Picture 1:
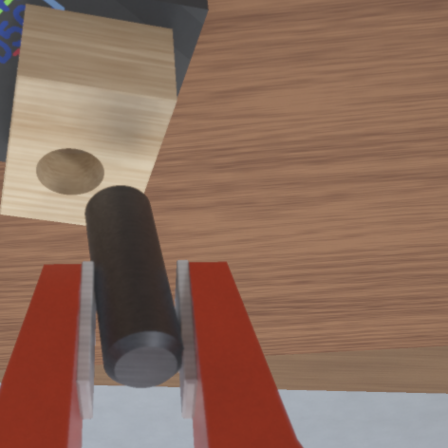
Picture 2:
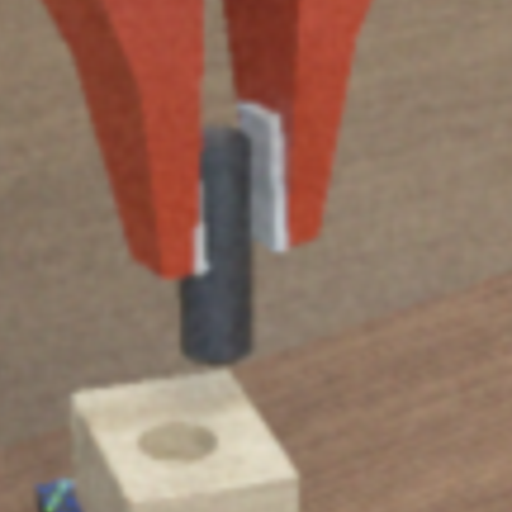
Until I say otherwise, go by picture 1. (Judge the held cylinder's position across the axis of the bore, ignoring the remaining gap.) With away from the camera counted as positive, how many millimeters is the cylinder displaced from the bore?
-4.1 mm
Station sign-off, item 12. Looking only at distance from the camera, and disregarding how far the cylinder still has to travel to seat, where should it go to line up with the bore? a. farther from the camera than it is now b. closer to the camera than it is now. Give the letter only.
a
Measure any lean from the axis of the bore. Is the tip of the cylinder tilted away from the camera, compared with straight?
Yes
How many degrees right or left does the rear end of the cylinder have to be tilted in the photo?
6° left.
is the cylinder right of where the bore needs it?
yes
